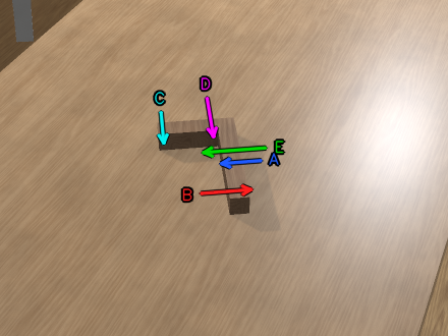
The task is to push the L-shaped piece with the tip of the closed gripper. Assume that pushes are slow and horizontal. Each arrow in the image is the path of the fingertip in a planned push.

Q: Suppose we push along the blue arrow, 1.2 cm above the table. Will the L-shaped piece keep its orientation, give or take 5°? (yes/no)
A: no
